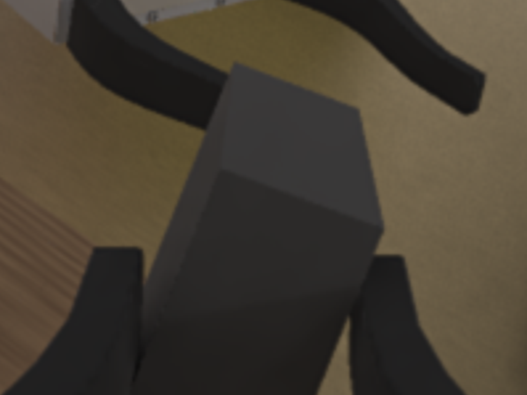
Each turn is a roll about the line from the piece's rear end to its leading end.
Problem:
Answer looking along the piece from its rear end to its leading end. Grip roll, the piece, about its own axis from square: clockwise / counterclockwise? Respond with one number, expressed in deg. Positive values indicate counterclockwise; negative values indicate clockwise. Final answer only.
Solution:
-18.6
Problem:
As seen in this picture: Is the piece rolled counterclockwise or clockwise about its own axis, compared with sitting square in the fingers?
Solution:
clockwise
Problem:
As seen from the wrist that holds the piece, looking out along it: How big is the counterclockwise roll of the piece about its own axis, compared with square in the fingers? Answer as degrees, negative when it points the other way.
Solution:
-18.6
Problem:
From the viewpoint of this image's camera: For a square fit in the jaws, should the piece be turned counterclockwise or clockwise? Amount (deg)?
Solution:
18.6° counterclockwise
